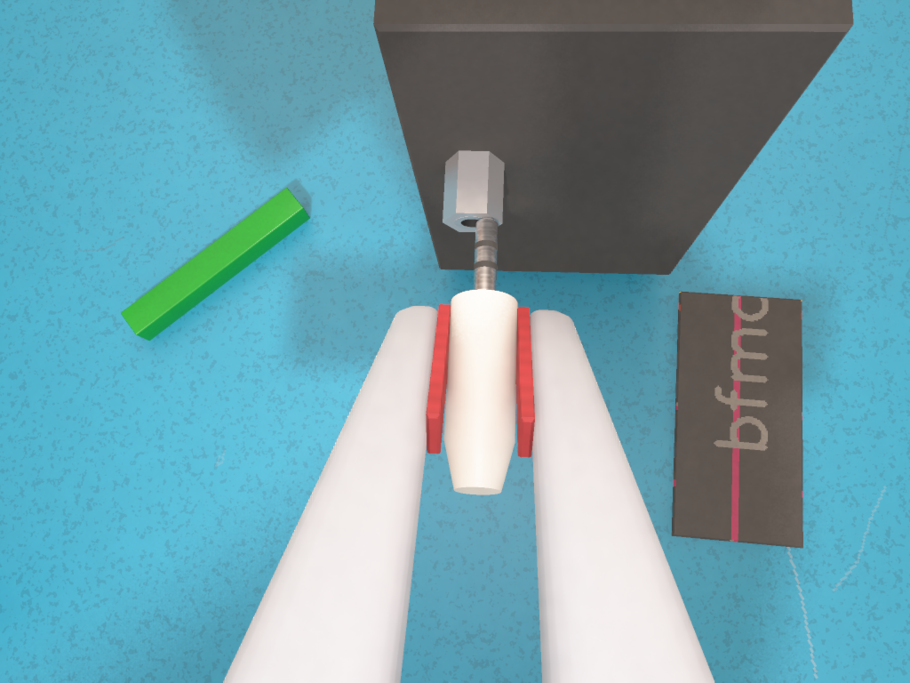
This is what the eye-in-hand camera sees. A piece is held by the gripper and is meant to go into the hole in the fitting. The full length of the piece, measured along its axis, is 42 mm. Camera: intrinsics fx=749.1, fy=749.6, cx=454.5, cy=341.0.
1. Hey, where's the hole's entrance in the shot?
(472, 223)
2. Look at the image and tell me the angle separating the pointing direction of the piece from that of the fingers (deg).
32
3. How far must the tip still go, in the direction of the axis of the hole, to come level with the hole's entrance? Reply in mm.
0.3 mm
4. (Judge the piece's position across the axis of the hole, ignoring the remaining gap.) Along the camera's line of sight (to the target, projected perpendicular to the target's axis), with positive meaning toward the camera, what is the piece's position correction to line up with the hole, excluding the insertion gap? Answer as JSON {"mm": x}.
{"mm": -1.7}
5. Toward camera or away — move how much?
1.7 mm away from the camera.
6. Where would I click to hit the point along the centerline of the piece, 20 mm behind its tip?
(482, 340)
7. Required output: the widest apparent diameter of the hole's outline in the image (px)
23
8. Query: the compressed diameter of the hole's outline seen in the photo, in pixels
8
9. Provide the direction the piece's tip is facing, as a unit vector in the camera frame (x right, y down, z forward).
[0.05, -0.94, 0.35]
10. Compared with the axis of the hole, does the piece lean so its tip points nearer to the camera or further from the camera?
further
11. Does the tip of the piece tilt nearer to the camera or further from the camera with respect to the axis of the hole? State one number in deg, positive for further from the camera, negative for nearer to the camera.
8
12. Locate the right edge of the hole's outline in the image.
(483, 223)
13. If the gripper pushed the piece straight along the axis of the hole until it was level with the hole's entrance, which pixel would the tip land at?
(487, 219)
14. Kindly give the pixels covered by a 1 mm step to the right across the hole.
6.3
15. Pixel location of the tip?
(487, 221)
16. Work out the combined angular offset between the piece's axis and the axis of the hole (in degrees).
8
